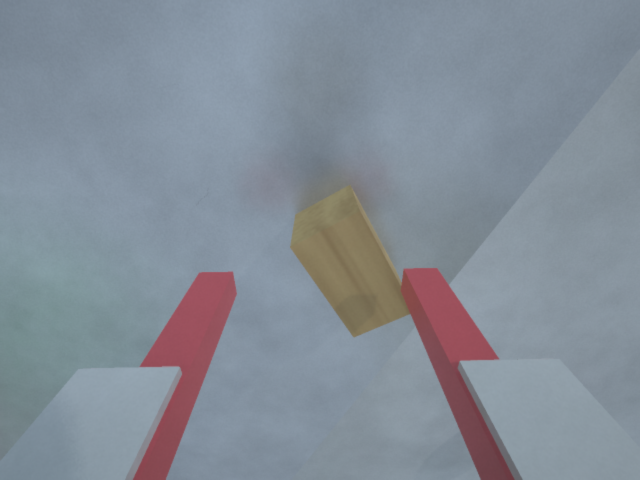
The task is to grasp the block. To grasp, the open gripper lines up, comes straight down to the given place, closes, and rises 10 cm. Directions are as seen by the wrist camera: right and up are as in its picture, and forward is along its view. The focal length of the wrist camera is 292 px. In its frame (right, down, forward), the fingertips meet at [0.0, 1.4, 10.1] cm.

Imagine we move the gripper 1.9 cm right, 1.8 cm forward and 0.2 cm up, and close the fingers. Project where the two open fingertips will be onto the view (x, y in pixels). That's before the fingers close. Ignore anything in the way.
[294, 268] and [434, 266]

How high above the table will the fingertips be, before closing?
2.6 cm

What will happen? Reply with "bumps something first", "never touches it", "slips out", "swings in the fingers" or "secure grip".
secure grip

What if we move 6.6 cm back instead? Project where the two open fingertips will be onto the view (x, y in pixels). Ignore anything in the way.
[74, 359] and [555, 349]

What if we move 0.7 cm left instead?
[214, 280] and [379, 277]

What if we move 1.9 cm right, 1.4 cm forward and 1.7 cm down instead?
[295, 318] and [439, 315]

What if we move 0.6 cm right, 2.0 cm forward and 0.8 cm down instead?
[264, 292] and [402, 289]

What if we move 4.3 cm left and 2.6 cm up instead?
[111, 205] and [277, 202]

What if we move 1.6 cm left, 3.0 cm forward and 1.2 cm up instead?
[219, 245] and [346, 243]
